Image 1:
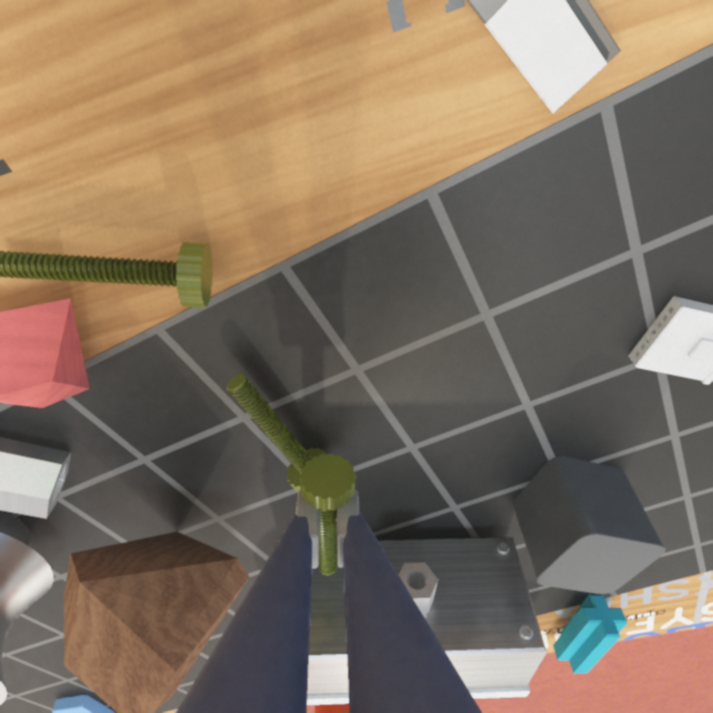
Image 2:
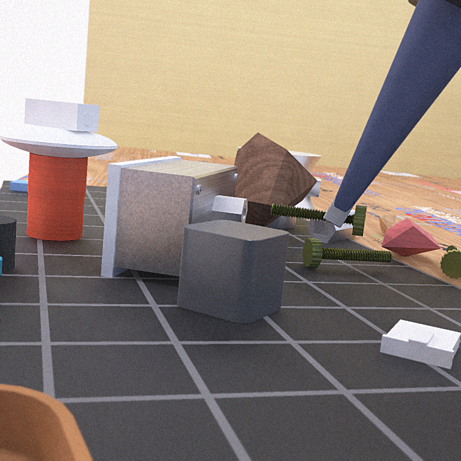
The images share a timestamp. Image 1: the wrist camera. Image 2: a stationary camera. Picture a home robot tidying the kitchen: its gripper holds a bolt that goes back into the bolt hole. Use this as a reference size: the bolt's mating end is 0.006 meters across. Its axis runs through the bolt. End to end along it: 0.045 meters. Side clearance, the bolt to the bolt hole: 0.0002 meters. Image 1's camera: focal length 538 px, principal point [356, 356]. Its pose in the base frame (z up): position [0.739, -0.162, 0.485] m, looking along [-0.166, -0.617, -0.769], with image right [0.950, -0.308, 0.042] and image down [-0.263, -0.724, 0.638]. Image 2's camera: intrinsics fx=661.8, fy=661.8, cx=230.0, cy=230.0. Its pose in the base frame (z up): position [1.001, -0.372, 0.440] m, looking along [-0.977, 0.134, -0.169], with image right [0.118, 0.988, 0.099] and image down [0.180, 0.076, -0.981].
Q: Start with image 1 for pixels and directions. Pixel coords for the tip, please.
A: [327, 566]
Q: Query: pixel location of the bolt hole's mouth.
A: [416, 580]
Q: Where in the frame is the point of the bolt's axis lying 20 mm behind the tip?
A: [327, 530]
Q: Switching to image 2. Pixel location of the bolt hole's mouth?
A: [244, 212]
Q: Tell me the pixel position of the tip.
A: [272, 209]
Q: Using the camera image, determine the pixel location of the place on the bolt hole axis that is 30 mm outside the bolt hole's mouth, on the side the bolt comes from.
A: [310, 221]
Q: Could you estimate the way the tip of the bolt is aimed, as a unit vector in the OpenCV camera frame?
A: [-0.97, -0.13, 0.21]
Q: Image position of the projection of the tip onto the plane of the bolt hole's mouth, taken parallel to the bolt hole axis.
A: [255, 207]
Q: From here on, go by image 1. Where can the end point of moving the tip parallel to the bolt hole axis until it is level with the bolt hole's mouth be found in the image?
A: [328, 580]
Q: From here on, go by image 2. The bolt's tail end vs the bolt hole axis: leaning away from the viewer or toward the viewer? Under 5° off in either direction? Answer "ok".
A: ok
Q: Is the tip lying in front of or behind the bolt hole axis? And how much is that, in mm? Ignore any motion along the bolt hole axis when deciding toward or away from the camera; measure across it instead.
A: 28.2 mm behind
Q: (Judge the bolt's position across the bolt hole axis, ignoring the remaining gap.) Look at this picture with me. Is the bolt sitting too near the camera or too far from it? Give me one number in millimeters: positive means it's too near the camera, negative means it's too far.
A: -28.2 mm
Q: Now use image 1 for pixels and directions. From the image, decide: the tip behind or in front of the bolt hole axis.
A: In front
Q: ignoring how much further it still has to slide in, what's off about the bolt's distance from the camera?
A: it's too close
